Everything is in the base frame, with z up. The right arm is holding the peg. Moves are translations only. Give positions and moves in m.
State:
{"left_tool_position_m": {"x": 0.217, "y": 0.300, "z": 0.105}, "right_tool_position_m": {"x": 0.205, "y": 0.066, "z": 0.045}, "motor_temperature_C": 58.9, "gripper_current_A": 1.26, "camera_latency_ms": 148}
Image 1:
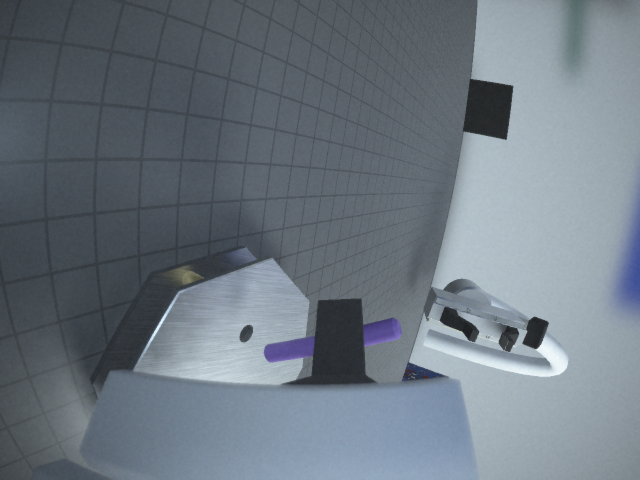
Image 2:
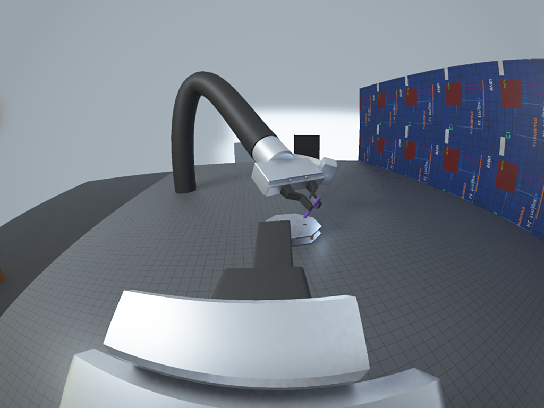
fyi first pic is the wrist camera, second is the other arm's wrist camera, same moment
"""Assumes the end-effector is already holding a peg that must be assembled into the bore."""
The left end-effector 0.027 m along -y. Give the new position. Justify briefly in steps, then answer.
Now at {"x": 0.217, "y": 0.300, "z": 0.105}
Move by {"x": 0.000, "y": -0.027, "z": 0.000}
x: 0.217 + 0.000 = 0.217
y: 0.300 - 0.027 = 0.273
z: 0.105 + 0.000 = 0.105
Answer: {"x": 0.217, "y": 0.273, "z": 0.105}

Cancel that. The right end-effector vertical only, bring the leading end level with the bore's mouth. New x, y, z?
{"x": 0.205, "y": 0.066, "z": 0.034}
